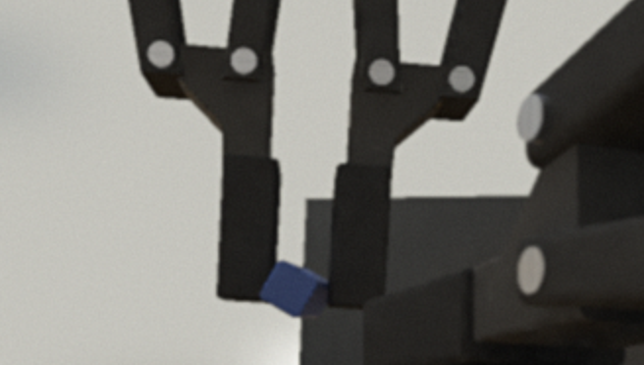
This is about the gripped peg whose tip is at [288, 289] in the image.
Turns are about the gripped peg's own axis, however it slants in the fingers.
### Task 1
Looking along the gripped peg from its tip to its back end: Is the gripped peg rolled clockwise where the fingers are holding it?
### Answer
yes

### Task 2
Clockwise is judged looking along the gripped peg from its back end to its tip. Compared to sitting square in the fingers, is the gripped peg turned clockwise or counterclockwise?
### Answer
counterclockwise
